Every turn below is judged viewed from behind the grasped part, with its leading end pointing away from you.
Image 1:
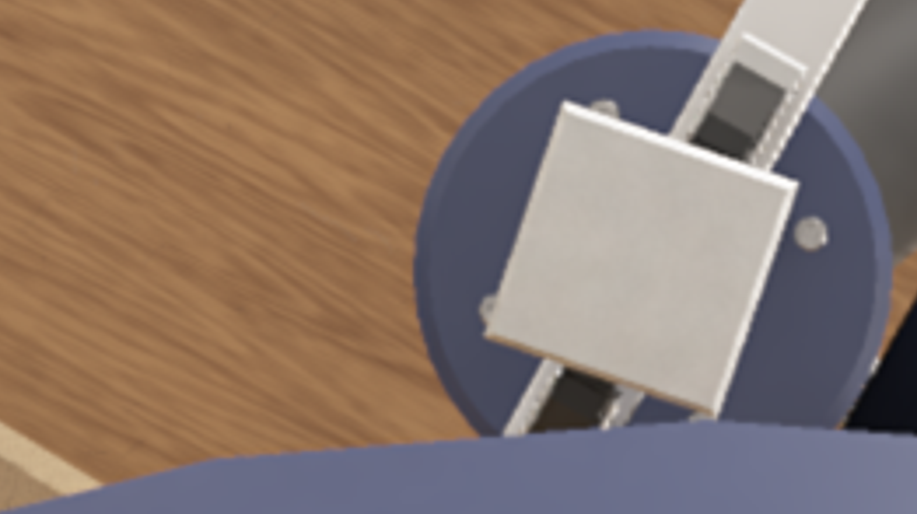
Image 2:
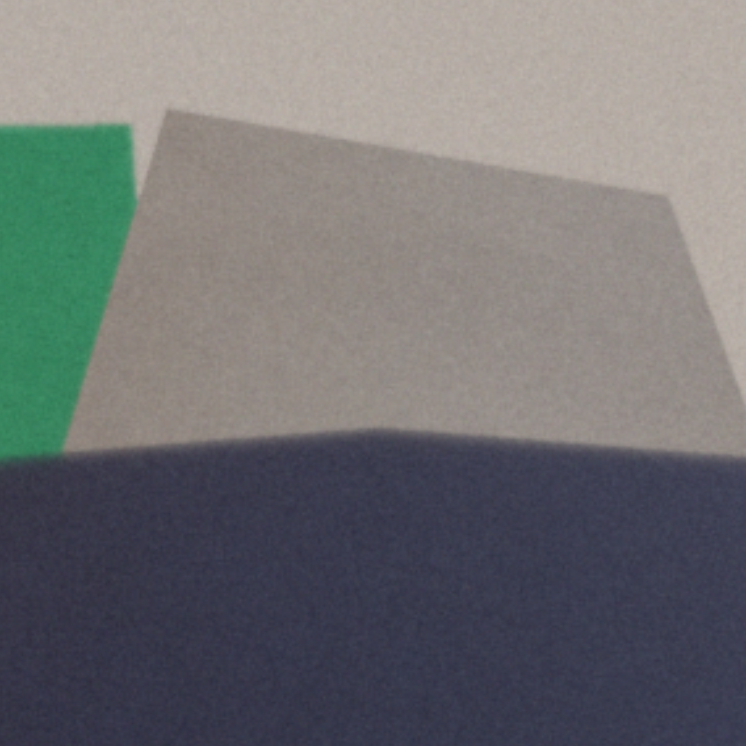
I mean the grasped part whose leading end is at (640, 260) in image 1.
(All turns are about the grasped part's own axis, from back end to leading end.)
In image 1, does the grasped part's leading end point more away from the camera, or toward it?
toward
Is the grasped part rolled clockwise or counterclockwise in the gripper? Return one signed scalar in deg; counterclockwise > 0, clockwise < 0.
-10
